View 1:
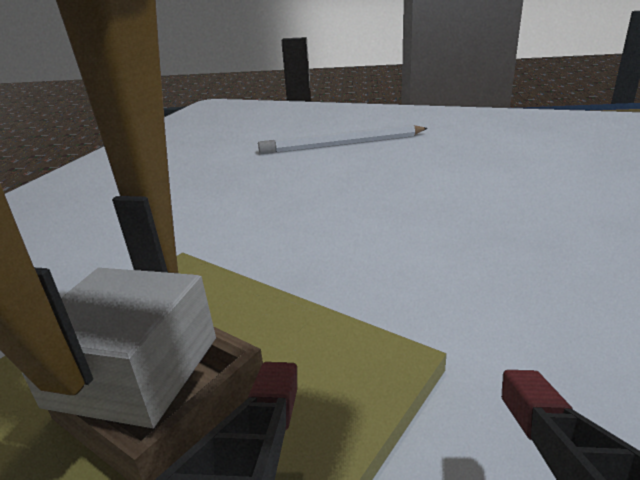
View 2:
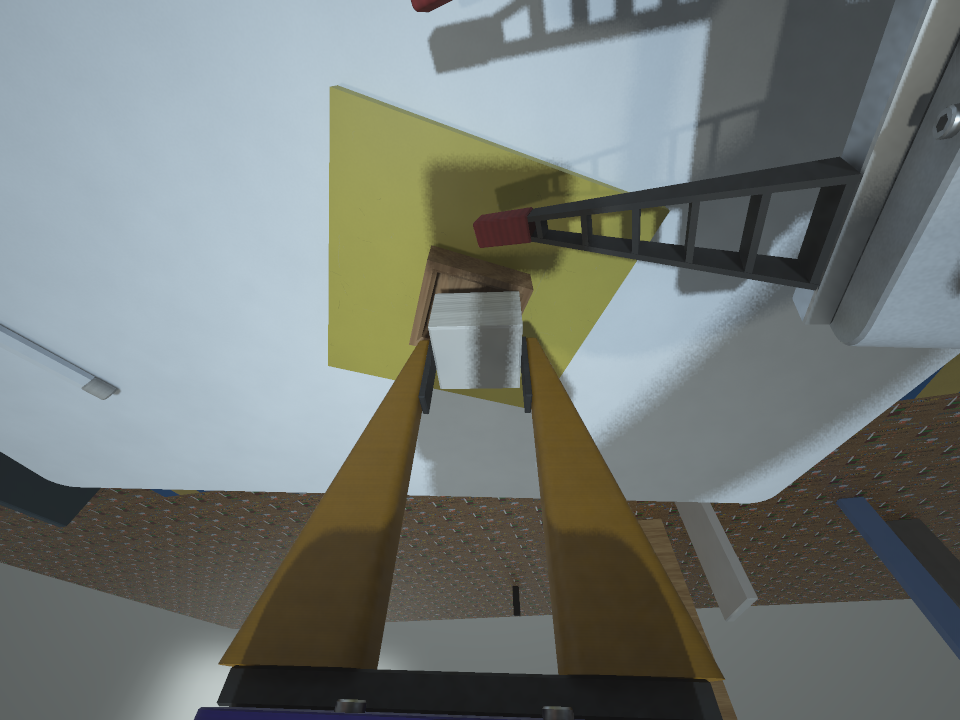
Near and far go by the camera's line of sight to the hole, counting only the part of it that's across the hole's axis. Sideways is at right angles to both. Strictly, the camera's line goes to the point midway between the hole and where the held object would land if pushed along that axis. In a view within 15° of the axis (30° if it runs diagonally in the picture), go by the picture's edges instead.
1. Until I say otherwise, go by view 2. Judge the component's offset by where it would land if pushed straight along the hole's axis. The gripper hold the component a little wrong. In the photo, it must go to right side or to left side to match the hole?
Left side
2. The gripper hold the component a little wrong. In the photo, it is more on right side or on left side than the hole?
Right side
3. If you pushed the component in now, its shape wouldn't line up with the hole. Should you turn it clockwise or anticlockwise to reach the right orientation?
Turn it clockwise.
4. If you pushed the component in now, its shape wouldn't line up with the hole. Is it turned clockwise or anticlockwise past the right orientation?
It's turned anticlockwise past it.
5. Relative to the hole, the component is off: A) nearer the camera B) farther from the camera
B
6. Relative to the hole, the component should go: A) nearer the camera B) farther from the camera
A
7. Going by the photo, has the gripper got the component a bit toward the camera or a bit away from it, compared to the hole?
A bit away from the camera, 1 mm.
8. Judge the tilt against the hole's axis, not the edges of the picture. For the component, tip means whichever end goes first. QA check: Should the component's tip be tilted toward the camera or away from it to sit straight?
The tip should be tilted 2° away from the camera.
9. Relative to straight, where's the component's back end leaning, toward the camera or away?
It's leaning away from the camera.
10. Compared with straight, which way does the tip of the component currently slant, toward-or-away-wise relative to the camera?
Toward the camera
